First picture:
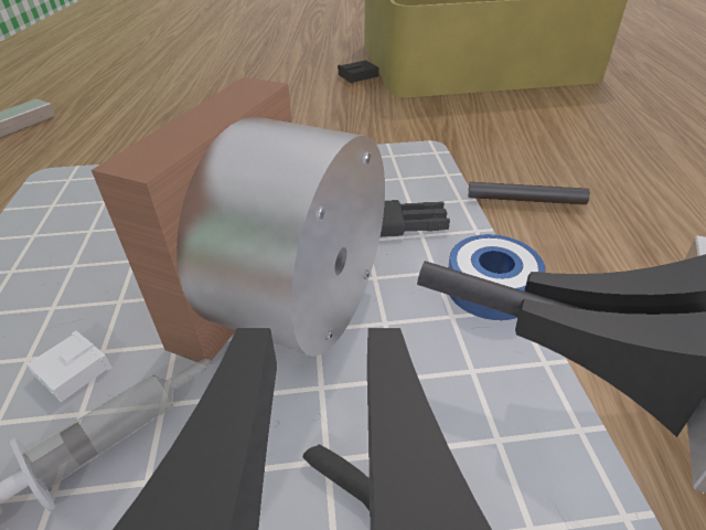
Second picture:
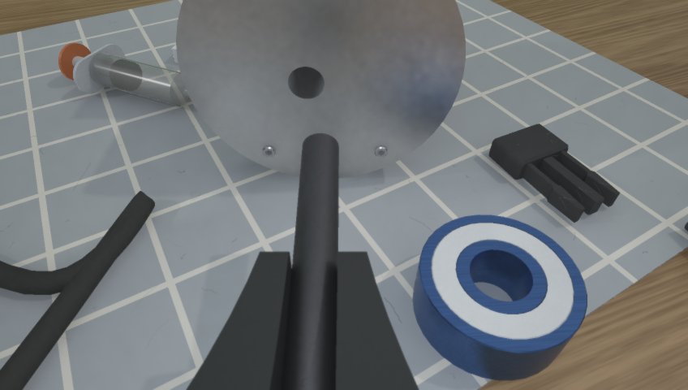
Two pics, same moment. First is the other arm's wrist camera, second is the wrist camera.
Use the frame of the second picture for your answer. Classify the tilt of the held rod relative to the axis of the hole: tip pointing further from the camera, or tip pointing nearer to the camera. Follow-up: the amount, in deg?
nearer, 4 degrees

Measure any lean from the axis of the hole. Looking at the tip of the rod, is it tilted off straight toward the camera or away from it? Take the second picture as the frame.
Toward
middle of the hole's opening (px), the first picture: (340, 261)
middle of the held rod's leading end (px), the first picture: (421, 272)
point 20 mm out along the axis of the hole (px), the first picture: (390, 274)
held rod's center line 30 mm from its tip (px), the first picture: (502, 298)
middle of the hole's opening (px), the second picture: (306, 83)
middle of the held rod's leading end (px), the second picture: (320, 147)
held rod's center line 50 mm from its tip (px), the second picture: (312, 335)
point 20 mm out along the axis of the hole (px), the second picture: (301, 122)
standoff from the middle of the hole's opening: 30 mm
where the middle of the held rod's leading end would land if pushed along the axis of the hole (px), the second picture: (324, 84)
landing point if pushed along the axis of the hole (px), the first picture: (346, 253)

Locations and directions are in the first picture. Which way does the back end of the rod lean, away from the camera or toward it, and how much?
Away from the camera, 3 degrees.

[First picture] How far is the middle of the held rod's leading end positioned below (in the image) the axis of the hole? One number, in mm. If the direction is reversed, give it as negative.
-3

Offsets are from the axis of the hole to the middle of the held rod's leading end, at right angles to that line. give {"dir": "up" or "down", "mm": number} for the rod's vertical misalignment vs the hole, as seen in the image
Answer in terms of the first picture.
{"dir": "up", "mm": 3}
